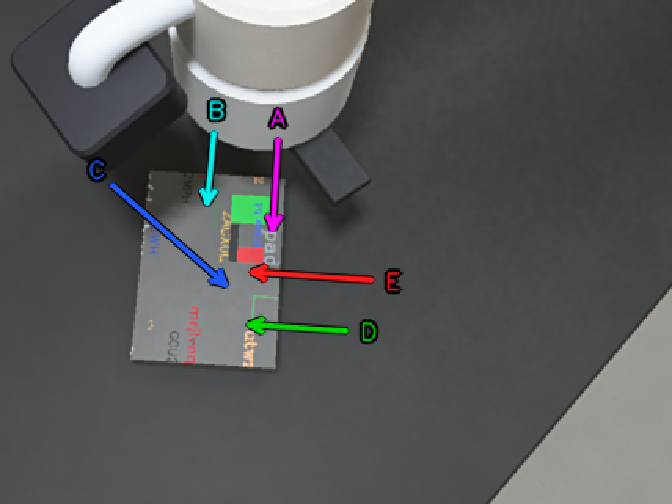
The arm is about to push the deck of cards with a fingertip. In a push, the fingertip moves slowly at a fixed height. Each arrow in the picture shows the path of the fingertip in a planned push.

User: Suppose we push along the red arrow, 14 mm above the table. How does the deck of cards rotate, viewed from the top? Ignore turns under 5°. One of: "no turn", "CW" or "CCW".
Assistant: no turn
